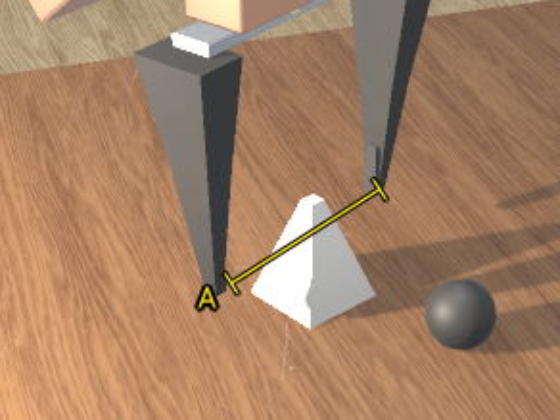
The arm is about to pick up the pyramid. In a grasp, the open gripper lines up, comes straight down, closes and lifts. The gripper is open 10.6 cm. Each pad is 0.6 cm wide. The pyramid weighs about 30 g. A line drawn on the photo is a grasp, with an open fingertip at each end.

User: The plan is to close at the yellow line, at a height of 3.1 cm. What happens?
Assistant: It's held firmly, and lifts cleanly.
